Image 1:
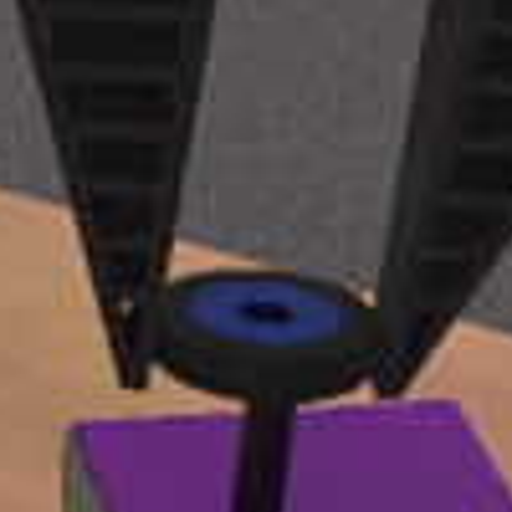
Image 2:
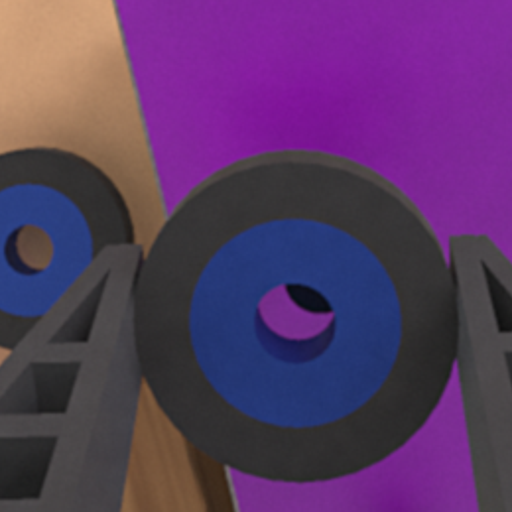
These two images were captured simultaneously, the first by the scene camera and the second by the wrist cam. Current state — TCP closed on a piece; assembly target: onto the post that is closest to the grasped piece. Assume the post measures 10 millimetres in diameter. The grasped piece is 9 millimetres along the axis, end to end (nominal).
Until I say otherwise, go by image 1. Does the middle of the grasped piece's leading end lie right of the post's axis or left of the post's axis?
left
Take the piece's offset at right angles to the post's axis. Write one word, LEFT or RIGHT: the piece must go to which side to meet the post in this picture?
RIGHT
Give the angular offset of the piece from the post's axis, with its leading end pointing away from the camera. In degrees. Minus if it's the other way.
-7
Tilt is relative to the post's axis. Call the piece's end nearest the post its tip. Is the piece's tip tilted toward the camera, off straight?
Yes.
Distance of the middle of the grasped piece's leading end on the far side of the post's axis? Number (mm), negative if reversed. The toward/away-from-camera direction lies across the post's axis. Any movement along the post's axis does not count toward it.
-2
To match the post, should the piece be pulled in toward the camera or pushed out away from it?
Pushed out
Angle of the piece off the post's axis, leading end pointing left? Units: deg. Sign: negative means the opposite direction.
-2
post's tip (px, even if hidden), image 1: [275, 367]
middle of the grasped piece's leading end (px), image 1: [261, 358]
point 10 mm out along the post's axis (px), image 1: [281, 321]
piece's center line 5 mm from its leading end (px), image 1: [263, 333]
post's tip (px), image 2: [320, 280]
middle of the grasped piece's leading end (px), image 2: [297, 301]
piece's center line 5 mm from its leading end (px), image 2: [295, 313]
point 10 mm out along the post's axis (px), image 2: [319, 313]
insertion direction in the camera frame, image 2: [0.05, -0.18, 0.98]
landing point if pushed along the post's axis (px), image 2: [297, 292]
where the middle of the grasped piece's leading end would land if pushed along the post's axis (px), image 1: [259, 371]
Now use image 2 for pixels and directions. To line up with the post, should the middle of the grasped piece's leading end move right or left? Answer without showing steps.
right
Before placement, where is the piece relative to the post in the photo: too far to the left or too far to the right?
It's too far to the left.
